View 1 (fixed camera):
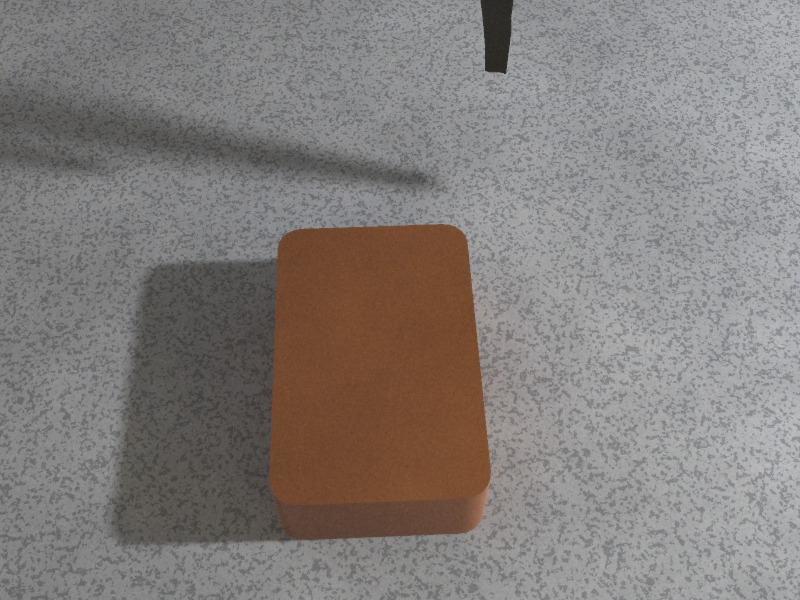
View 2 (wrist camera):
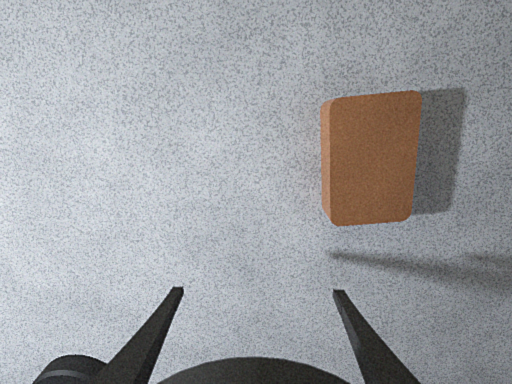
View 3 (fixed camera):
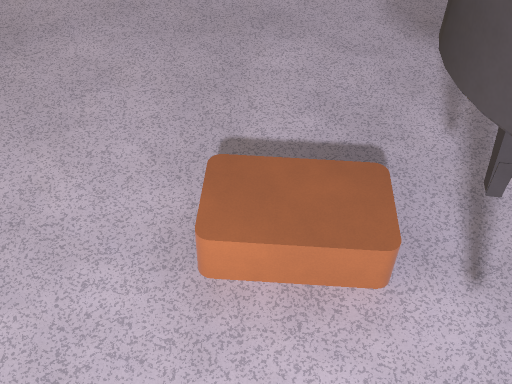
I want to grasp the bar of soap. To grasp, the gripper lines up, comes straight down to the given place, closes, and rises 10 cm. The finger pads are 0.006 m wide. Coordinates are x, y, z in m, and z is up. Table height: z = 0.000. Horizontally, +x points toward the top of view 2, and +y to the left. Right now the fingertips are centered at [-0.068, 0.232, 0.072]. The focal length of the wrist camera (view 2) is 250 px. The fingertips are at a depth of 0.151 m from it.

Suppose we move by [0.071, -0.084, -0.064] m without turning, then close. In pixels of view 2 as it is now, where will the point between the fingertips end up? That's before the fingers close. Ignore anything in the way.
[369, 156]

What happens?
It's held firmly, and lifts cleanly.
